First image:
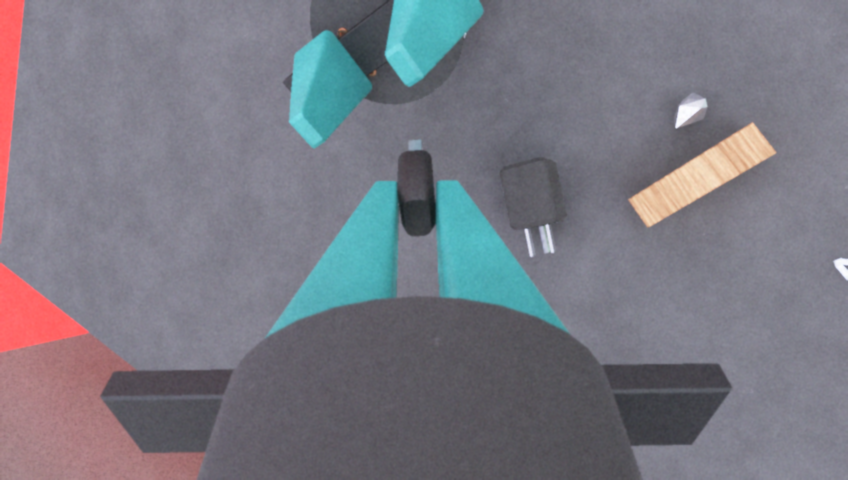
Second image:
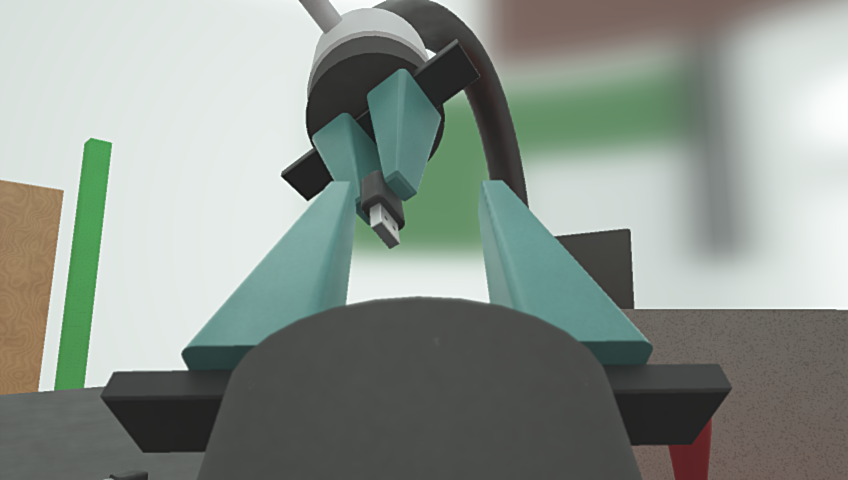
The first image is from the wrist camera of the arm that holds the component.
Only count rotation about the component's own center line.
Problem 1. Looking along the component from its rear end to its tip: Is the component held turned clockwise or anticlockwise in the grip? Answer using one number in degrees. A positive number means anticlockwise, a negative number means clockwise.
+5
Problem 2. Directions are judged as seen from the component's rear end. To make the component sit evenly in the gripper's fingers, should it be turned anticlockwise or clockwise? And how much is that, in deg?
Clockwise, 5 degrees
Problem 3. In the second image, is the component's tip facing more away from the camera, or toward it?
Toward
